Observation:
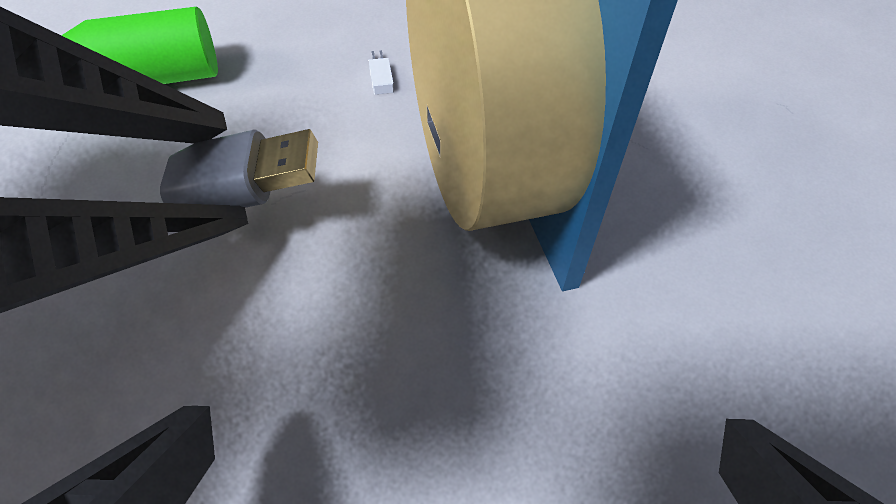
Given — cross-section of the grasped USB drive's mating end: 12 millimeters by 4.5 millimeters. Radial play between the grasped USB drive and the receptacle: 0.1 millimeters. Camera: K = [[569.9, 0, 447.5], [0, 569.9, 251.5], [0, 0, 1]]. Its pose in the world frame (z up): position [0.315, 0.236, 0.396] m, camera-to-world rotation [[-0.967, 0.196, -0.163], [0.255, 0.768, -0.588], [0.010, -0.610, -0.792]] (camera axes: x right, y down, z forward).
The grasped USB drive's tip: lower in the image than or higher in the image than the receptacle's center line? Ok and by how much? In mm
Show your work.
Tip at (312, 154), receptacle at (433, 130)
Gap along the axis ≈ 27.6 mm
Pushed straight in, it lands at (436, 134)
Its miss has a component of 4.1 px toward the bottom of the picture
Scale that way ≈ 4.52 px/mm
Offset = 4.1 / 4.52 = 0.9 mm
=> 0.9 mm lower
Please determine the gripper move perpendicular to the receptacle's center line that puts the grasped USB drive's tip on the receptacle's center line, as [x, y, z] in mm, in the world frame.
[0.0, -2.5, -1.0]
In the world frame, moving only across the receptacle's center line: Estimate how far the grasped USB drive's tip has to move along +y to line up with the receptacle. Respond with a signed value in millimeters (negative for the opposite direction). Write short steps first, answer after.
Move toward the bottom of the picture ≈ -0.9 mm, along [0.00, 0.66, -0.75]
Move to the far side ≈ 2.6 mm, along [0.00, -0.75, -0.66]
y: -0.9 × 0.66 + 2.6 × -0.75 = -2.5 mm
=> -2.5
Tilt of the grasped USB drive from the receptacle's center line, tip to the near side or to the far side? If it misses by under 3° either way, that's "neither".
Near side
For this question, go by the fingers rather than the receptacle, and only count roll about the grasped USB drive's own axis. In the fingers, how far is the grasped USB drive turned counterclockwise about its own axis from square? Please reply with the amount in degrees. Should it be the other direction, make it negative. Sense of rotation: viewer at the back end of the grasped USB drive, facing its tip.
30
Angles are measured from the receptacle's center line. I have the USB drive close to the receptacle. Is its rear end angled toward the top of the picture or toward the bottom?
Bottom
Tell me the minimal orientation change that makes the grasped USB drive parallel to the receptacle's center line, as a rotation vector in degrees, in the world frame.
[0, -14, 12]
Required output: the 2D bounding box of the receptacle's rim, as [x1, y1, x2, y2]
[427, 105, 440, 156]
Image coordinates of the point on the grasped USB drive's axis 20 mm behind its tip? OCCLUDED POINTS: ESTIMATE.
(228, 173)
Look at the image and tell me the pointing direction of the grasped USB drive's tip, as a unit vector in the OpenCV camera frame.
[0.97, -0.17, -0.16]
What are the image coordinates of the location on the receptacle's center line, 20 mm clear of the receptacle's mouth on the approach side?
(346, 144)
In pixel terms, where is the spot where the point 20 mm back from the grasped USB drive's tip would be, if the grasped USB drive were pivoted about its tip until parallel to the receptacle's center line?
(216, 170)
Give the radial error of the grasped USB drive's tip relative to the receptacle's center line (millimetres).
2.7
